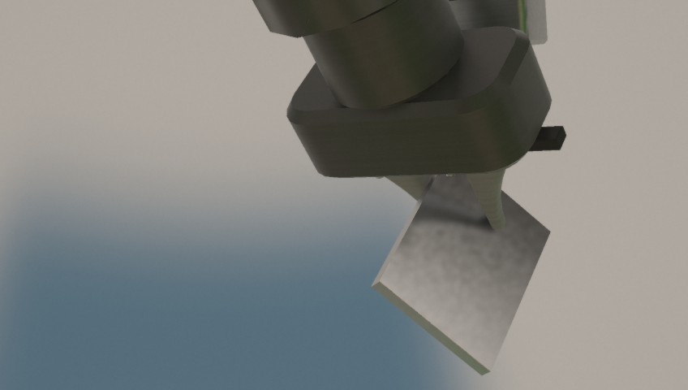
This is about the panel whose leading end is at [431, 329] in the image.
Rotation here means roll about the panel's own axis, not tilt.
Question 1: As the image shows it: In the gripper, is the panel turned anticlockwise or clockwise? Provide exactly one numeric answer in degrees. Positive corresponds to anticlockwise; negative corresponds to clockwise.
31
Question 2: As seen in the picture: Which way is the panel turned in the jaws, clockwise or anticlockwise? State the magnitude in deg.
anticlockwise, 31°
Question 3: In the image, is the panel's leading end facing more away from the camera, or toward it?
toward
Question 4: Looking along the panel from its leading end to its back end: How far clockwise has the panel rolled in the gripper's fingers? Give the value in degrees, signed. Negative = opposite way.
-31
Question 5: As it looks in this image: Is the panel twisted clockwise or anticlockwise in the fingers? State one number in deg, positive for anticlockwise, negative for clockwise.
31
